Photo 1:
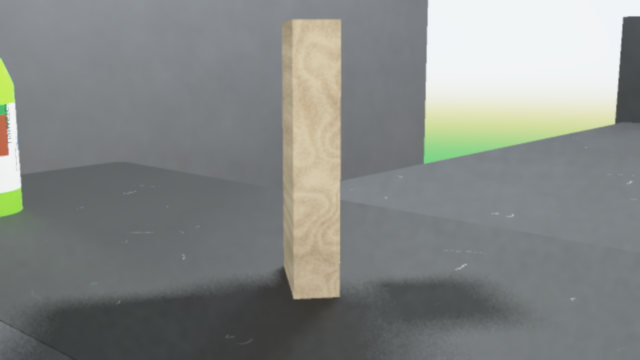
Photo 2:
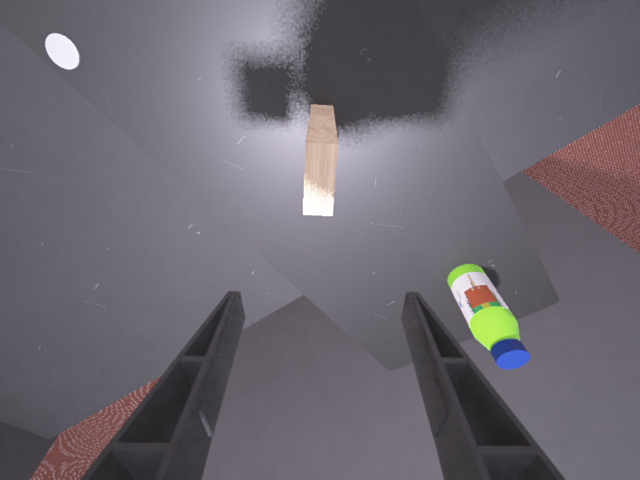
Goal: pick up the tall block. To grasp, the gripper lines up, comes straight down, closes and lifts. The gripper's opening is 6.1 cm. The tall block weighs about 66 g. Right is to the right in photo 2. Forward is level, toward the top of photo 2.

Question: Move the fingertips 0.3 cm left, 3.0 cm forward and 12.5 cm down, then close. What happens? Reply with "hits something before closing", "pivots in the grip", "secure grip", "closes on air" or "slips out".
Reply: secure grip

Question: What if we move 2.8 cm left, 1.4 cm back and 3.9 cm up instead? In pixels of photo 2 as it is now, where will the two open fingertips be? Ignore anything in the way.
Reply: [127, 430] and [329, 432]

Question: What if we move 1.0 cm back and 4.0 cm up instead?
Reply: [218, 429] and [427, 431]

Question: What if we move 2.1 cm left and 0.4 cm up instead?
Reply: [185, 312] and [350, 313]

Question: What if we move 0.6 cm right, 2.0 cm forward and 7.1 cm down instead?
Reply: [277, 181] and [391, 181]
